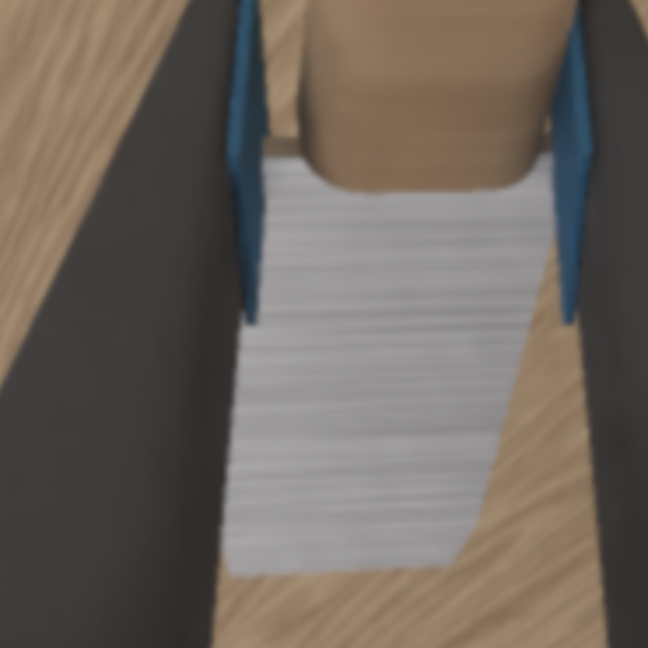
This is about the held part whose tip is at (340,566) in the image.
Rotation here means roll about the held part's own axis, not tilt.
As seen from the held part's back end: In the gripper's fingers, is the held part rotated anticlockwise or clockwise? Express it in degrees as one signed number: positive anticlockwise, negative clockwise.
7
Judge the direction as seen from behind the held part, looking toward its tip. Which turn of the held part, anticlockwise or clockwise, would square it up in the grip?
clockwise
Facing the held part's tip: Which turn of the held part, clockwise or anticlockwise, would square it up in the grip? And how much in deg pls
anticlockwise, 7°
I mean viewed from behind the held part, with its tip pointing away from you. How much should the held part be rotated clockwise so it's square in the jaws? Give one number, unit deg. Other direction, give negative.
7
